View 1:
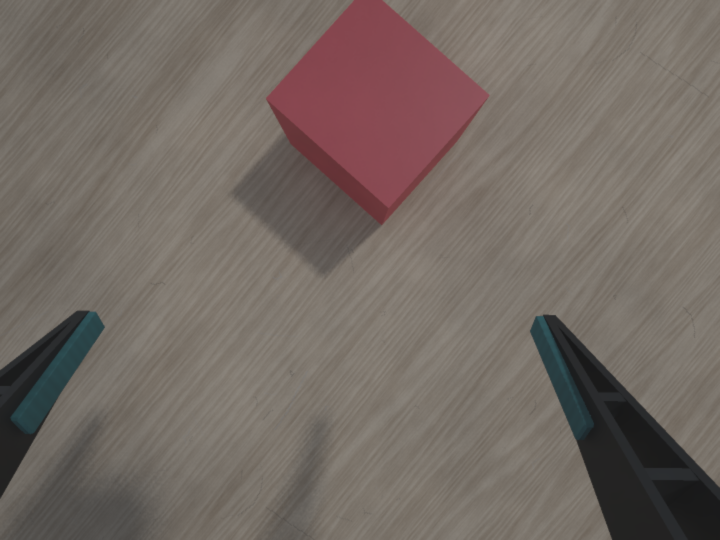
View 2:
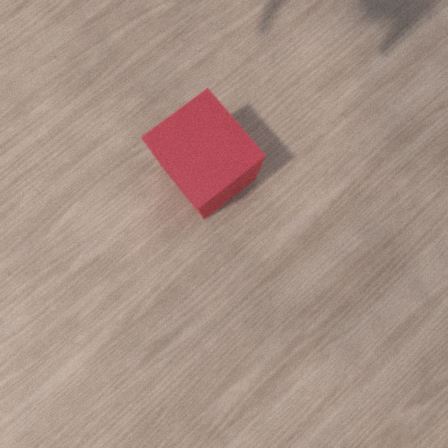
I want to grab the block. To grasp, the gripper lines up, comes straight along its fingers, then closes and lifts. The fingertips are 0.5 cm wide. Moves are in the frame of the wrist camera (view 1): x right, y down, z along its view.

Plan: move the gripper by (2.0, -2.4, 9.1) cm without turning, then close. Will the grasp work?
No.

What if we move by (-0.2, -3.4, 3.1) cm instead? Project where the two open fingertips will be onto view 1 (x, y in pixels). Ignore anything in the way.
(162, 190) and (479, 193)

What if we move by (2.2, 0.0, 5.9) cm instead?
(264, 299) and (521, 301)

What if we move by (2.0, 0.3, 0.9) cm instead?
(206, 328) and (598, 331)

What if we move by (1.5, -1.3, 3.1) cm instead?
(219, 263) and (538, 265)

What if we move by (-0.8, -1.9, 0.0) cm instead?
(64, 233) and (495, 237)

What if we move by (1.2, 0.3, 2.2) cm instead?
(196, 319) and (539, 323)

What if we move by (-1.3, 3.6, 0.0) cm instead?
(42, 481) and (472, 486)
